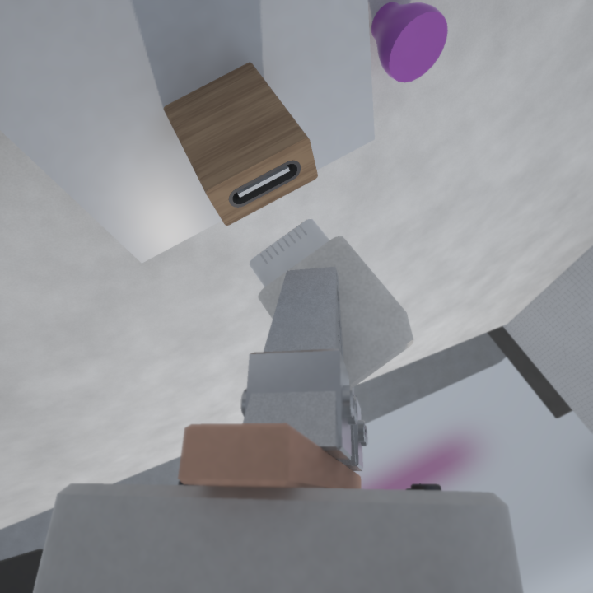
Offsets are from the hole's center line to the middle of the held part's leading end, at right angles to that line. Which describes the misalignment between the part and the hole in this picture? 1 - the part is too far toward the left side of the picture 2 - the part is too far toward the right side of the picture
1
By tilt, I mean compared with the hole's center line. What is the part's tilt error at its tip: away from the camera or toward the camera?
The tip is off by 7° toward the camera.
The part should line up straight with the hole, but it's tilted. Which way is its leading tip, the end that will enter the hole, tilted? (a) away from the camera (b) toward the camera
b
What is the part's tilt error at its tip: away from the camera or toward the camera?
The tip is off by 7° toward the camera.
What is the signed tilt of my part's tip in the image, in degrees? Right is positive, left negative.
-6°
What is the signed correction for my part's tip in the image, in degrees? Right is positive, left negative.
6°
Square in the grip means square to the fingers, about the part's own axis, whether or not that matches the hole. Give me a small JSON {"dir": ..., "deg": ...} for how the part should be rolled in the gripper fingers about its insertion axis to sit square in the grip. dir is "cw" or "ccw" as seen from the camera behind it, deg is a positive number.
{"dir": "cw", "deg": 4}
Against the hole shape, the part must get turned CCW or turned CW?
CW
